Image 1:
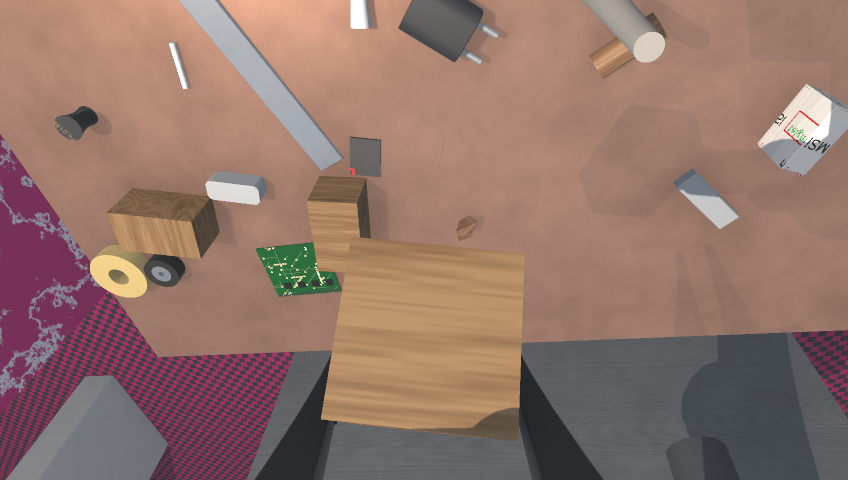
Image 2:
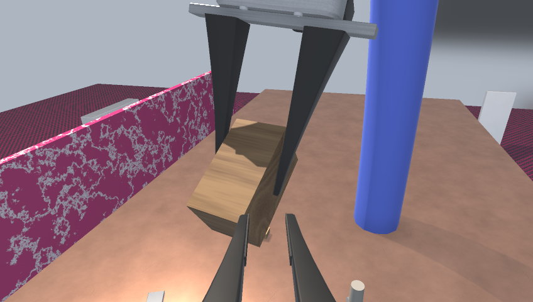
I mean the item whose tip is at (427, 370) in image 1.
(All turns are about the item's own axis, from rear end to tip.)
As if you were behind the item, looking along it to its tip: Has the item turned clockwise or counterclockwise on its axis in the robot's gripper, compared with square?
Clockwise
